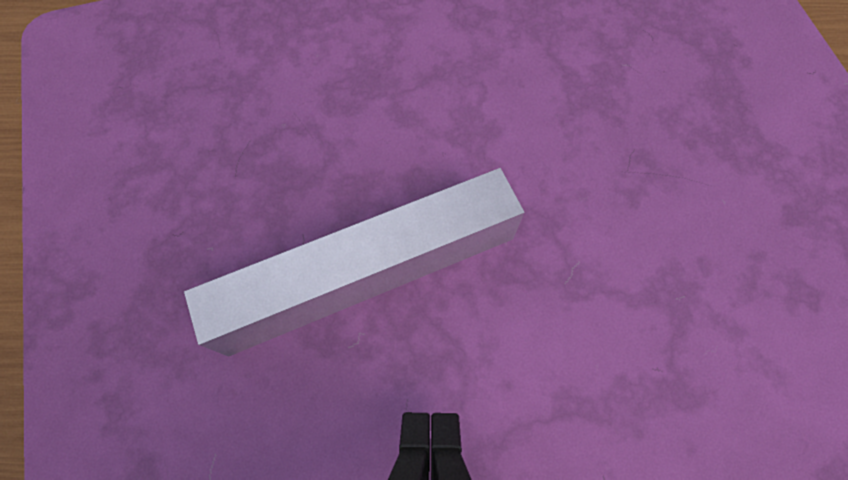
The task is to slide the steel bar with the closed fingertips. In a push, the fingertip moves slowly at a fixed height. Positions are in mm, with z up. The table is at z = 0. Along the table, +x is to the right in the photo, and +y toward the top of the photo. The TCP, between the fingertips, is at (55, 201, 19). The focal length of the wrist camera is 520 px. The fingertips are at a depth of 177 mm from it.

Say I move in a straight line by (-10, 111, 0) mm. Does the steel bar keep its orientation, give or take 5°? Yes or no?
No

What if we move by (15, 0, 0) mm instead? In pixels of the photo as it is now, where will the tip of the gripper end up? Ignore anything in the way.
(475, 432)
